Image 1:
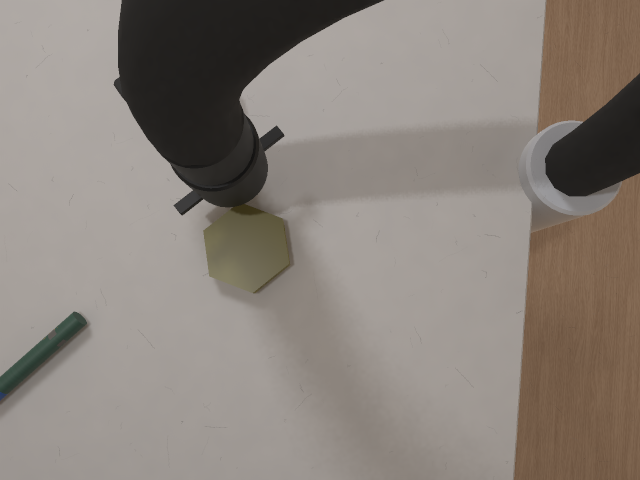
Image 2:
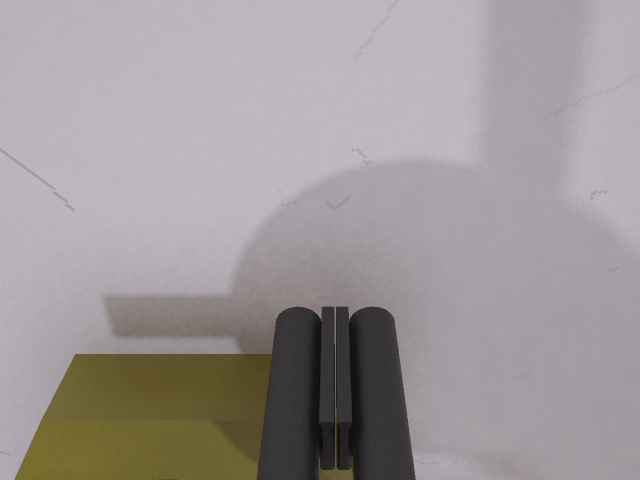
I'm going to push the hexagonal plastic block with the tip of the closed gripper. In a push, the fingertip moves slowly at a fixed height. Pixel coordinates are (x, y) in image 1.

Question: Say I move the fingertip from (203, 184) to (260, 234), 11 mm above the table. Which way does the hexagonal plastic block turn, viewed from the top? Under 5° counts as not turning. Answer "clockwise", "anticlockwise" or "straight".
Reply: clockwise
